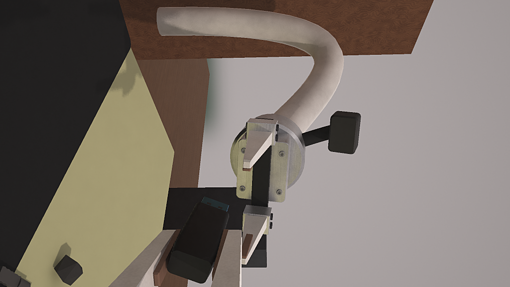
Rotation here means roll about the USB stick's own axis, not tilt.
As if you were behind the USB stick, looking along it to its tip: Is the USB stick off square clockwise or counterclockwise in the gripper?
Clockwise
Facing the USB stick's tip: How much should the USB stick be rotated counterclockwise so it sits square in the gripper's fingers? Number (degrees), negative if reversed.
-21
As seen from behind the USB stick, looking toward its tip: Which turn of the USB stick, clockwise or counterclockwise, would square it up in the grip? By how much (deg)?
Counterclockwise, 21 deg
